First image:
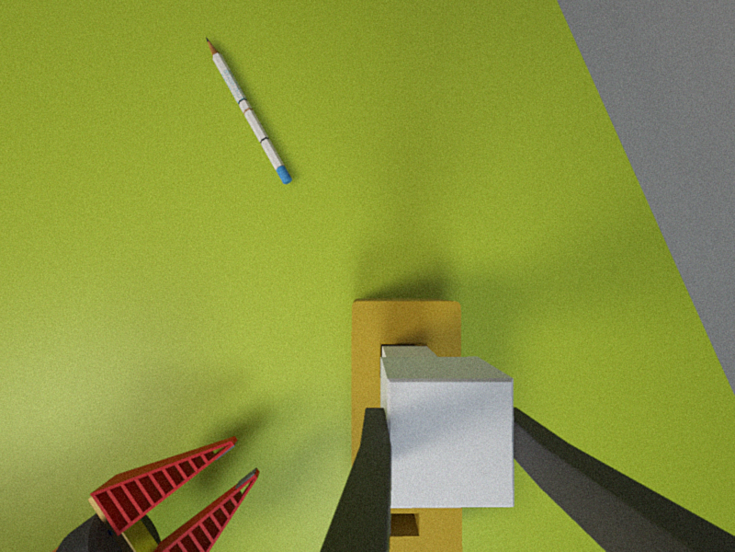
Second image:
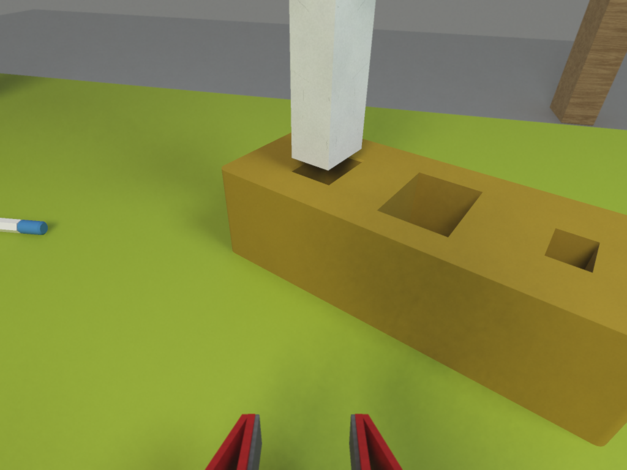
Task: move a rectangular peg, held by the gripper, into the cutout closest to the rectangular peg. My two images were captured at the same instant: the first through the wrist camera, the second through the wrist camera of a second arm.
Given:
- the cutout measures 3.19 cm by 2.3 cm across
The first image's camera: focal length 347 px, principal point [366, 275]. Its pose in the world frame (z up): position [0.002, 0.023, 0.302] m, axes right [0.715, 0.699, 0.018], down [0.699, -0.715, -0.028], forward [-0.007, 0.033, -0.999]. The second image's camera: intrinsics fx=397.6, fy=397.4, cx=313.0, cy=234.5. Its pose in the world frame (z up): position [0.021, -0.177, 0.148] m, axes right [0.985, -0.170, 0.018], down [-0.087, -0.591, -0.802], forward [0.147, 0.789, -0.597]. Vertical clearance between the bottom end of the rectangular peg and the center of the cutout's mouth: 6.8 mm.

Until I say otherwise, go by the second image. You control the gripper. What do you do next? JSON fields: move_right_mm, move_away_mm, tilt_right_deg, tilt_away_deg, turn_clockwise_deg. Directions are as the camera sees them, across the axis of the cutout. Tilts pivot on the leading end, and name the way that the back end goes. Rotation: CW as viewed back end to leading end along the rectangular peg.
{"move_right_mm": 0.2, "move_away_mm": 0.0, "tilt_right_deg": 0, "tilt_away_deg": 0, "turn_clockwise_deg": 0}
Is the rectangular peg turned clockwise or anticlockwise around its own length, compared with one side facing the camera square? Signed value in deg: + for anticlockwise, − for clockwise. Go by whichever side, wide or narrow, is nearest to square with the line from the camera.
-33
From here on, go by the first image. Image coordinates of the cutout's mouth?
[403, 360]
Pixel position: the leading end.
[404, 362]
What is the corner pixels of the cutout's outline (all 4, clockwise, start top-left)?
[381, 344], [425, 344], [425, 376], [381, 376]
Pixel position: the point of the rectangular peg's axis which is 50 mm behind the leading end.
[416, 382]
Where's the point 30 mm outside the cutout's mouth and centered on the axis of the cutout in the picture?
[409, 370]
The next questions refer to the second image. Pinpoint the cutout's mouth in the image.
[327, 165]
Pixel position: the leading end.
[327, 153]
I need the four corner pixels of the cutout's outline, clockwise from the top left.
[290, 170], [326, 149], [362, 160], [328, 183]
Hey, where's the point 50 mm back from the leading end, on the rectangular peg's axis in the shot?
[331, 46]
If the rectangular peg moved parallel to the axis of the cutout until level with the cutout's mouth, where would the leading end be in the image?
[326, 165]
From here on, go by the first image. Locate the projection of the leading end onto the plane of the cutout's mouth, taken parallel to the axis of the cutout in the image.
[403, 360]
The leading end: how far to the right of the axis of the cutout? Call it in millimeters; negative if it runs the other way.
-0.1
